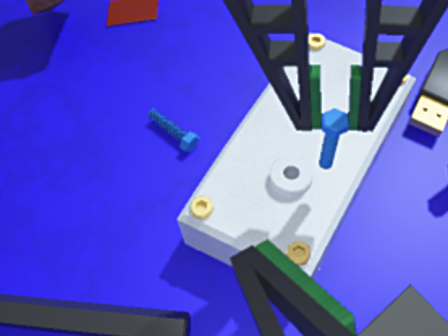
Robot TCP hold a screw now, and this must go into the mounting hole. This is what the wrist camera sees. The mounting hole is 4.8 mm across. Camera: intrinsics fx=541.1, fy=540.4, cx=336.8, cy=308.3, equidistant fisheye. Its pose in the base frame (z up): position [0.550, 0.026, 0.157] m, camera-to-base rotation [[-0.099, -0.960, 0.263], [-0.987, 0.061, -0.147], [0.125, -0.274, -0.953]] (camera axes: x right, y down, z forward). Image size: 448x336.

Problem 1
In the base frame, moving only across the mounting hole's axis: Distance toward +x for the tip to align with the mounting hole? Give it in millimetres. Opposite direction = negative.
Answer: 2.5

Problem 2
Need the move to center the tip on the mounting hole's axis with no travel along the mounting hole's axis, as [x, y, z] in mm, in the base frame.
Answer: [2.5, 8.6, 0.0]

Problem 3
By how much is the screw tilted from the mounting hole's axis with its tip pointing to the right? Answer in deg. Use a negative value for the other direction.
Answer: 0

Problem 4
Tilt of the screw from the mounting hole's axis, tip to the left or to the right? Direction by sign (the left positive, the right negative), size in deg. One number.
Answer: 0

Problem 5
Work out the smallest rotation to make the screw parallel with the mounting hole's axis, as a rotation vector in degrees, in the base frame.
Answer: [0, 0, 0]

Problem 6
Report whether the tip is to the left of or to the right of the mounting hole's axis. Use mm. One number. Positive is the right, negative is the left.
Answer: 9.0

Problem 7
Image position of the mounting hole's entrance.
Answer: (291, 172)

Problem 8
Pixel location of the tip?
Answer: (325, 163)

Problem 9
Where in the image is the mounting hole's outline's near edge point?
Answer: (290, 179)

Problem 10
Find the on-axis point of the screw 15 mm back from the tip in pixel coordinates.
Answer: (332, 132)

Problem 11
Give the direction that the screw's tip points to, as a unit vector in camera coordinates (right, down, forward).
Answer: [-0.13, 0.27, 0.95]

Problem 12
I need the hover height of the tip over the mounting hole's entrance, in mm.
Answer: 8.5 mm

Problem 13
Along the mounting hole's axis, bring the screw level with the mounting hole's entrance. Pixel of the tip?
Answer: (322, 179)
